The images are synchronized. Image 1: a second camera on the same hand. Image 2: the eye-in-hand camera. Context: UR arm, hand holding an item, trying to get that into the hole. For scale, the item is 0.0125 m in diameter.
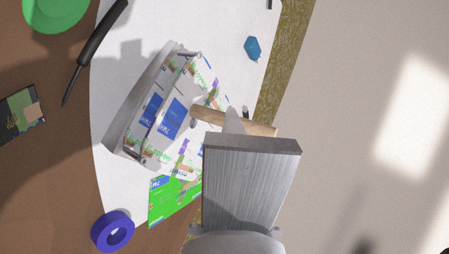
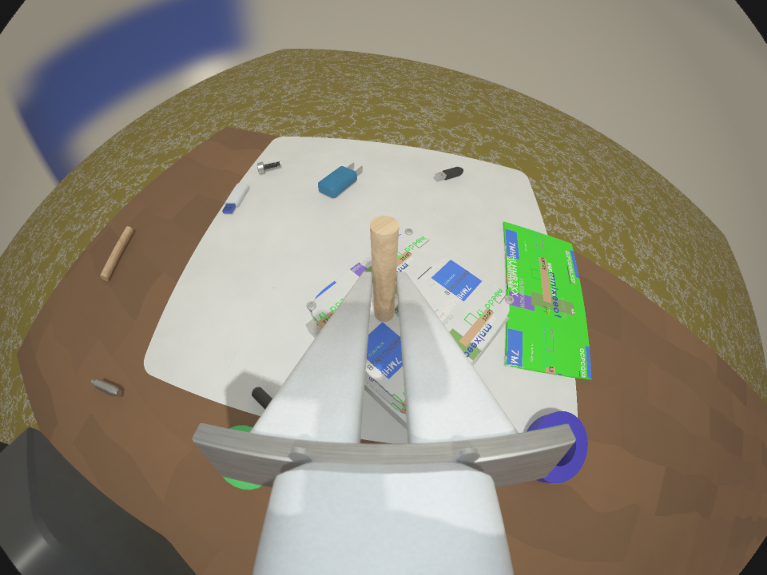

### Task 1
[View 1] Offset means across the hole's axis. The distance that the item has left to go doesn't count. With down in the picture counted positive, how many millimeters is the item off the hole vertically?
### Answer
-10 mm
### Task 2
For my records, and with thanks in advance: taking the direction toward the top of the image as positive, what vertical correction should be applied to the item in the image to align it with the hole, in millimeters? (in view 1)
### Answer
-10 mm
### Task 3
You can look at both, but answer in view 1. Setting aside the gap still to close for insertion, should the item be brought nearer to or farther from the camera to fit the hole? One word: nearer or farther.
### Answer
farther
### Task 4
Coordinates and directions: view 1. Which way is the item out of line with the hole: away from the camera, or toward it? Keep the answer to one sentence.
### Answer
It is out of line toward the camera.
